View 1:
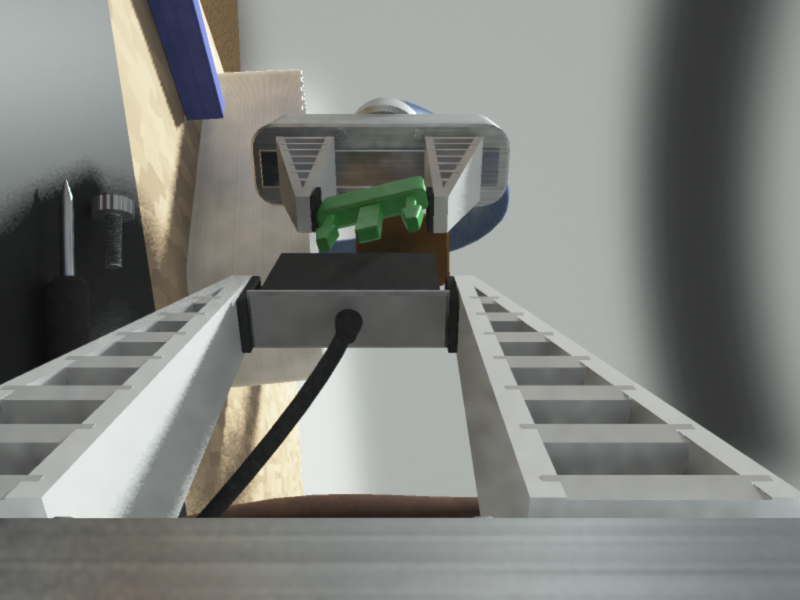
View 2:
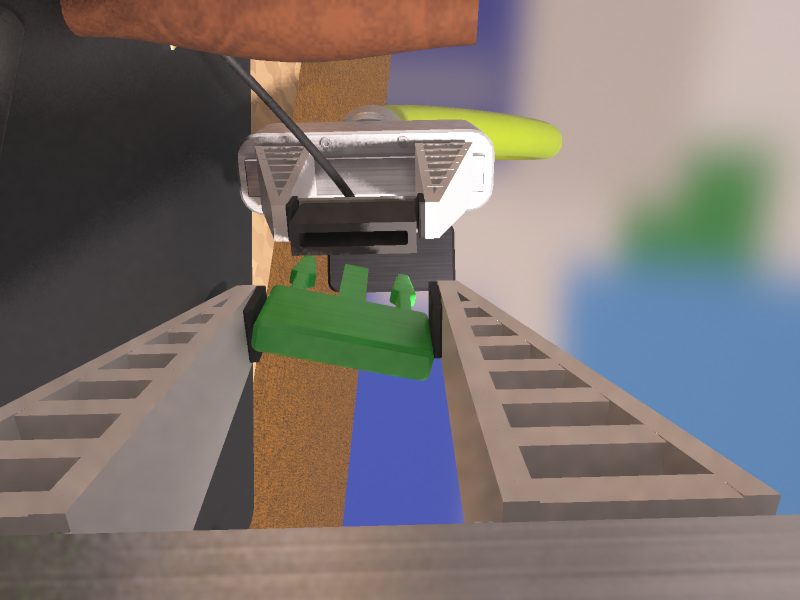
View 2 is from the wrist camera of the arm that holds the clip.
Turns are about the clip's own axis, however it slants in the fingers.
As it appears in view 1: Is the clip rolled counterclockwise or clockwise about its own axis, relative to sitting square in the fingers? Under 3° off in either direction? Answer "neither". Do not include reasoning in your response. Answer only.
Counterclockwise
